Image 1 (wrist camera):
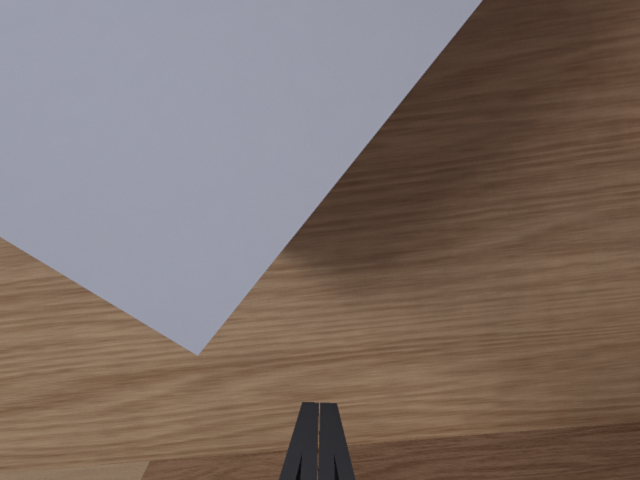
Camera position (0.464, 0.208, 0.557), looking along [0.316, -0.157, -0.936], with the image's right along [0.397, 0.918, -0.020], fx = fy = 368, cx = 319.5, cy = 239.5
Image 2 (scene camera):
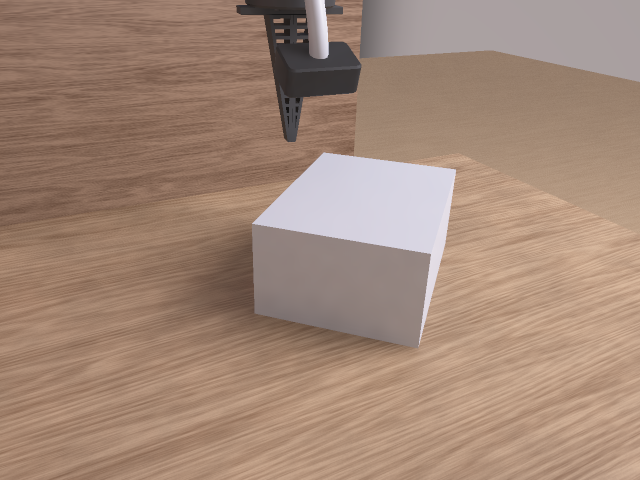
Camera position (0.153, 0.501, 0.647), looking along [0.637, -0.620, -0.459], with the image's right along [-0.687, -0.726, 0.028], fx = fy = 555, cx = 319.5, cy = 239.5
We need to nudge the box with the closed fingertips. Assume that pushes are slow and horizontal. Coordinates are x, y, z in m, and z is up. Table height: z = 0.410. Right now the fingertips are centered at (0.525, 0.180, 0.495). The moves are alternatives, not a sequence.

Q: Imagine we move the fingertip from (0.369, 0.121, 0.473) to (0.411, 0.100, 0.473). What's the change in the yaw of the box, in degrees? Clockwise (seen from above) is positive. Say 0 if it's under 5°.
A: -9

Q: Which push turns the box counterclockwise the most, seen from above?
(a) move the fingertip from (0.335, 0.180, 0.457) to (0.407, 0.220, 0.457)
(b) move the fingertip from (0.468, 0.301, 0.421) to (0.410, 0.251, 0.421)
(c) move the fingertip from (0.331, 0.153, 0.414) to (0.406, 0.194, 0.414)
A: (b)

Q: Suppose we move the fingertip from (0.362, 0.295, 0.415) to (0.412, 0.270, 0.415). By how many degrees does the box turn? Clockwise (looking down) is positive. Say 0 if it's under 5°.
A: 15
